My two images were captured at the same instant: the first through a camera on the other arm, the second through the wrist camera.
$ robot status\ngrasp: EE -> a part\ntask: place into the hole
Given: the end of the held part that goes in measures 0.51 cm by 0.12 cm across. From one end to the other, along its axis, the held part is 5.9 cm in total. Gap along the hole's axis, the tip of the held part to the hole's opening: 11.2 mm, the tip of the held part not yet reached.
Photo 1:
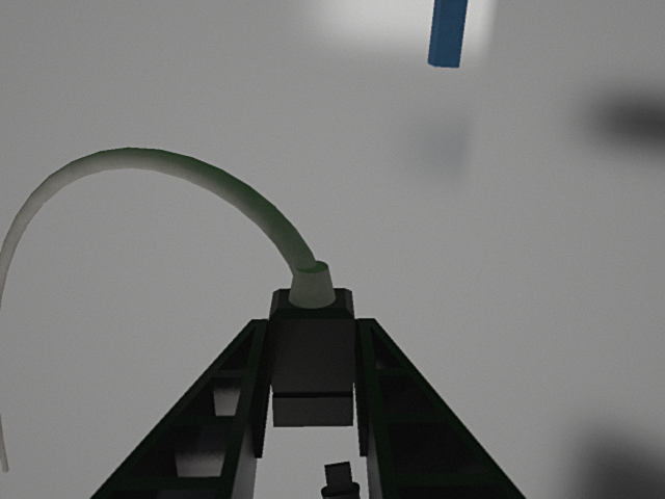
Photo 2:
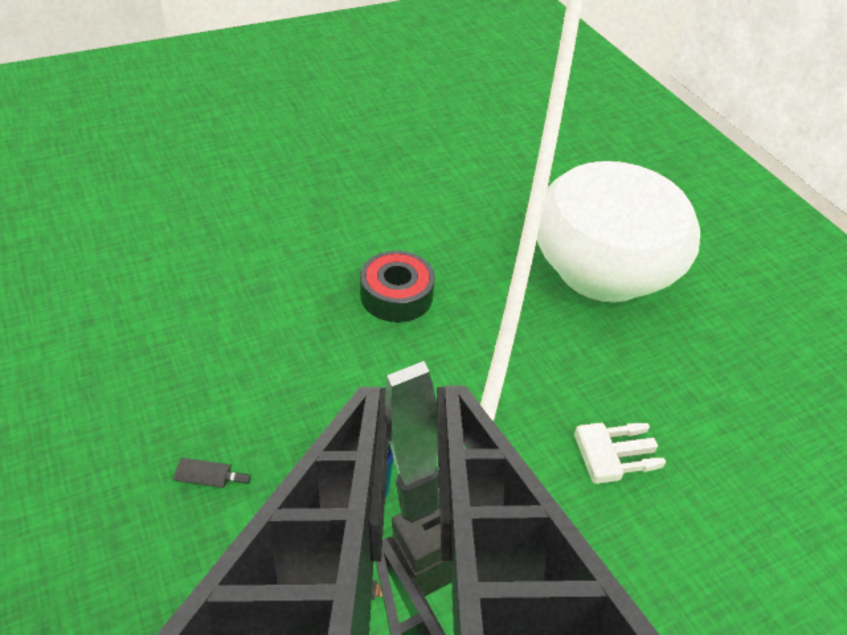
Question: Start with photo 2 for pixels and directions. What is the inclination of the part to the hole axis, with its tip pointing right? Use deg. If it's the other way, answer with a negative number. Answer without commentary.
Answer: +2
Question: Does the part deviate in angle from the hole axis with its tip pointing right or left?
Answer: right
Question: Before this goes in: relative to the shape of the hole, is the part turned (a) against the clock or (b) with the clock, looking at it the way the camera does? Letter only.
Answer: b
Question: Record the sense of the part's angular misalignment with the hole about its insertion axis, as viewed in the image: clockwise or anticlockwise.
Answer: clockwise
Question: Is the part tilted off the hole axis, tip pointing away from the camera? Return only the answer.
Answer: yes
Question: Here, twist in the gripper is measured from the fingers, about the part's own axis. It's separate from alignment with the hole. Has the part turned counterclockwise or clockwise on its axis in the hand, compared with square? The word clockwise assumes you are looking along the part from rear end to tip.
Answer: counterclockwise
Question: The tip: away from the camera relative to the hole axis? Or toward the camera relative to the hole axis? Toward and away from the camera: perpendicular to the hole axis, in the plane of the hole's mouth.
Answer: toward
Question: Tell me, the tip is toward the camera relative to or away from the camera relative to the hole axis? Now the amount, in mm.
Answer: toward, 4.2 mm
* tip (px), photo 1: [337, 464]
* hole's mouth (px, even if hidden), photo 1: [313, 410]
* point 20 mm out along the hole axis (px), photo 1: [315, 491]
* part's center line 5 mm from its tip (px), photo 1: [340, 486]
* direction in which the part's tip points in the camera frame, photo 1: [-0.11, -0.96, -0.26]
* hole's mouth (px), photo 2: [434, 522]
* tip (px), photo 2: [421, 515]
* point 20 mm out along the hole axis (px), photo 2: [437, 474]
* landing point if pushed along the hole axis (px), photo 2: [420, 540]
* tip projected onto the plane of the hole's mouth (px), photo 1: [337, 417]
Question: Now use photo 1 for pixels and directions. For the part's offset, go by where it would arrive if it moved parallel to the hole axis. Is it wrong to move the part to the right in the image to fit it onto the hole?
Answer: Yes
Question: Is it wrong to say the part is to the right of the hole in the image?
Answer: No
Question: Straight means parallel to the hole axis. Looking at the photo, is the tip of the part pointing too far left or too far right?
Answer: It's pointing too far left.
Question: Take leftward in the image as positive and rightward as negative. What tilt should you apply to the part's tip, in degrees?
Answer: -6°
